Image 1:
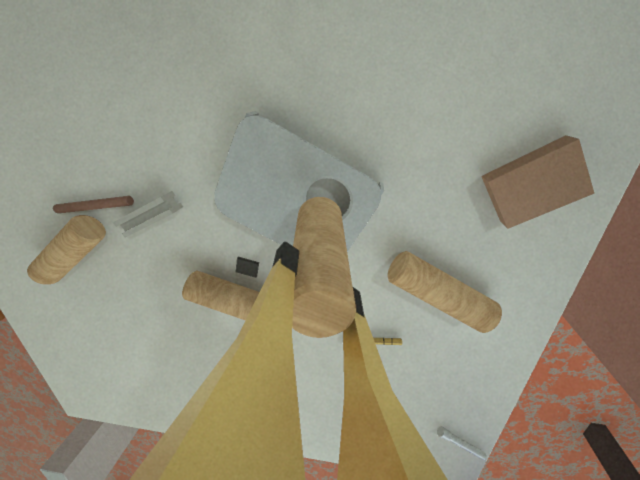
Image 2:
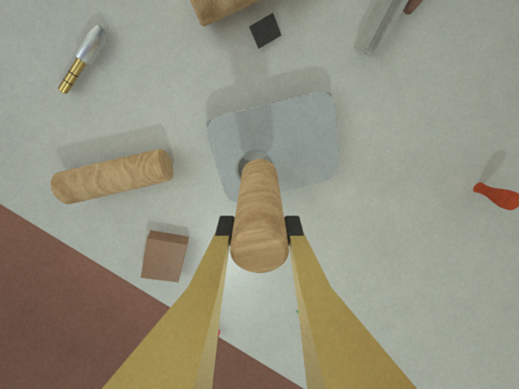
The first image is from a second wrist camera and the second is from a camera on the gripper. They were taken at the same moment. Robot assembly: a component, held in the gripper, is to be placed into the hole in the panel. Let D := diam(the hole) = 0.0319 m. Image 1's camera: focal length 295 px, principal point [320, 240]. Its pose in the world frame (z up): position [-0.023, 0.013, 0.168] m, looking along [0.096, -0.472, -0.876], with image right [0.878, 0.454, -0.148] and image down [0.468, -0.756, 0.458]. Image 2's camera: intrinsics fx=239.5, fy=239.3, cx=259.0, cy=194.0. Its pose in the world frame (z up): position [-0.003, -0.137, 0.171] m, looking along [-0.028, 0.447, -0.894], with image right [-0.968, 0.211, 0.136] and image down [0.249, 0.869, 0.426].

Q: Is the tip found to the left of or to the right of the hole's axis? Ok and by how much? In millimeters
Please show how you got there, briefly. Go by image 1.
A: Tip at [319, 216], hole at [327, 200]
Gap along the axis ≈ 22.0 mm
Pushed straight in, it lands at [324, 204]
Its miss has a component of 1.9 px to the left
Scale that way ≈ 1.41 px/mm
Offset = 1.9 / 1.41 = 1.3 mm
Final answer: 1.3 mm left
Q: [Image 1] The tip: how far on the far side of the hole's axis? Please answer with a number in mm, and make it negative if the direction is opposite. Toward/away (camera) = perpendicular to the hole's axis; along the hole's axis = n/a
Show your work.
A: Image 1: tip at [319, 216], hole at [327, 200]
Image 2: tip at [259, 174], hole at [255, 169]
Let g be the gap along the axis, d the offset away from image 1's camera, and s the offset to the right in image 1
s ≈ -1.4 mm
In image 1 it looks 10.9 mm out along the axis: 0.36 g + 0.93 d + 0.01 s = 10.9
In image 2 it looks 4.8 mm out along the axis: 0.35 g - 0.94 d + 0.03 s = 4.8
Solving: g = 22.2 mm, d = 3.1 mm
Final answer: 3.1
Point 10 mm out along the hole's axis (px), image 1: [325, 205]
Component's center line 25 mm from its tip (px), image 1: [319, 234]
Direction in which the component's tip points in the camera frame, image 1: [0.00, -0.49, 0.87]
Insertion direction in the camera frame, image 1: [0.15, -0.46, 0.88]
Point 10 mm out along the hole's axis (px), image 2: [257, 173]
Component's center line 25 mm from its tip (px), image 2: [259, 189]
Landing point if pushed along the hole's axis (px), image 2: [256, 165]
